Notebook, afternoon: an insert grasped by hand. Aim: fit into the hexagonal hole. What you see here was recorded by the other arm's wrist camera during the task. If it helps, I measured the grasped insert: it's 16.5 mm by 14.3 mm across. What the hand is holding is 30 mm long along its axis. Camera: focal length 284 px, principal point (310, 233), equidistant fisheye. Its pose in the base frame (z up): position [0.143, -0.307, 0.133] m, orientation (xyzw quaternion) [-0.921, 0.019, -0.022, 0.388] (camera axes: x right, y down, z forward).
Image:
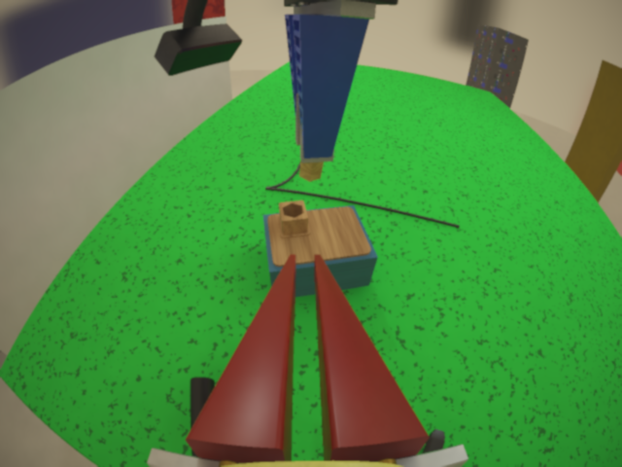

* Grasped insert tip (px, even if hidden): (310, 173)
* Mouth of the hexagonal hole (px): (293, 210)
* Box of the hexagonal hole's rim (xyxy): [282, 203, 303, 217]
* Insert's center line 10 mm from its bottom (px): (311, 162)
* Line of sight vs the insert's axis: 45°
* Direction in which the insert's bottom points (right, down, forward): [-0.11, 0.53, 0.84]
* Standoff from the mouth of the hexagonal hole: 30.4 mm
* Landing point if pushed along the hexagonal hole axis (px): (309, 208)

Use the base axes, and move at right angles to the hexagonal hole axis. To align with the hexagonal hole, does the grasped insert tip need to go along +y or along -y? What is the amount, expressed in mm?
2.2 mm -y

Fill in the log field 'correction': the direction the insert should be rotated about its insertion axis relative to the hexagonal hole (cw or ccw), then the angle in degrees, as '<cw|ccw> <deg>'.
ccw 13

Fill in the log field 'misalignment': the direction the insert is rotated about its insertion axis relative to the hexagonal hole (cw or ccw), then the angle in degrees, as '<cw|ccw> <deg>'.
cw 13

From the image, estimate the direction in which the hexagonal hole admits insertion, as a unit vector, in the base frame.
[0.00, 0.00, -1.00]

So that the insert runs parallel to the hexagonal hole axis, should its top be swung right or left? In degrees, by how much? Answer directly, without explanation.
5° left

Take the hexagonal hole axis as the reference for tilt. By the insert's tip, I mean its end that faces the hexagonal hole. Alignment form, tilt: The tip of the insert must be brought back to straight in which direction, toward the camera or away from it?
The tip must be brought back 14° toward the camera.

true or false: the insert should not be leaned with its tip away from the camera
true

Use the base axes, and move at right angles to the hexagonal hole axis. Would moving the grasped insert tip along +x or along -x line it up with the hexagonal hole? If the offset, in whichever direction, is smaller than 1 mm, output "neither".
-x

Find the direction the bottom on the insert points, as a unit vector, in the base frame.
[-0.07, 0.24, -0.97]

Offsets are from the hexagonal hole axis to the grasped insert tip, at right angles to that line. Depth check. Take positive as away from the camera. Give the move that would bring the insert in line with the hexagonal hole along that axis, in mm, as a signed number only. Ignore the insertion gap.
-2.5
